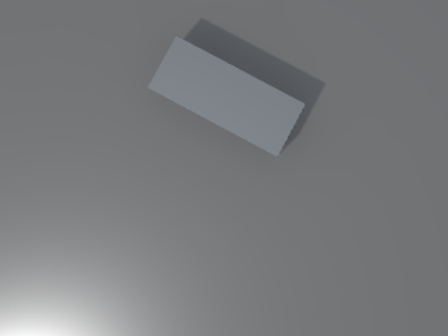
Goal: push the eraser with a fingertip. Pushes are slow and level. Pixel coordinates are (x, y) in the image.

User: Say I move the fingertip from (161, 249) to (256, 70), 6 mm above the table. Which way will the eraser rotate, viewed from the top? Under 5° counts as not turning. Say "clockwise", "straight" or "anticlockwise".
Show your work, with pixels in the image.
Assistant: In the image, it goes mostly up.
The center of mass is at (228, 95).
The push's line passes right of the center of mass.
Pushing up, right of the center of mass, turns it counterclockwise.
Answer: anticlockwise
